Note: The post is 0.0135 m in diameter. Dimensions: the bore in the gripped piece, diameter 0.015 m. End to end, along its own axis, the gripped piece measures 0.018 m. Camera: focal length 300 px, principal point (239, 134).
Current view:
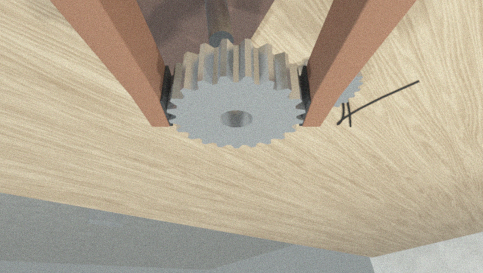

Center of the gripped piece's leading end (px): (236, 86)
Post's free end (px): (221, 41)
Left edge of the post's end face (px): (209, 43)
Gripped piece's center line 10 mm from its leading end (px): (236, 103)
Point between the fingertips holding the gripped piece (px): (236, 109)
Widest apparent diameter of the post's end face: 25 px
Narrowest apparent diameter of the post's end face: 20 px
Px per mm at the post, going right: 1.9
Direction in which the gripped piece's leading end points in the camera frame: [0.00, -0.88, 0.47]
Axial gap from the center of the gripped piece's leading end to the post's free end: 33.6 mm
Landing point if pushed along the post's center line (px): (228, 39)
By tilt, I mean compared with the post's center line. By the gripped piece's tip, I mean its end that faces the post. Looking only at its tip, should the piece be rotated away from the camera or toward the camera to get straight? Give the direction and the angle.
Away from the camera, 4°
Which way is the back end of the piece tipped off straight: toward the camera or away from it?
The back end is tipped away from the camera.
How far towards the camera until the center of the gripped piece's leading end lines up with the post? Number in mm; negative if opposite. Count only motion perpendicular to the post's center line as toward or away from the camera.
-0.7
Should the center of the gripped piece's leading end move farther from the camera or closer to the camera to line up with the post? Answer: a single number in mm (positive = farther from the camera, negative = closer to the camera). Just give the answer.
0.7
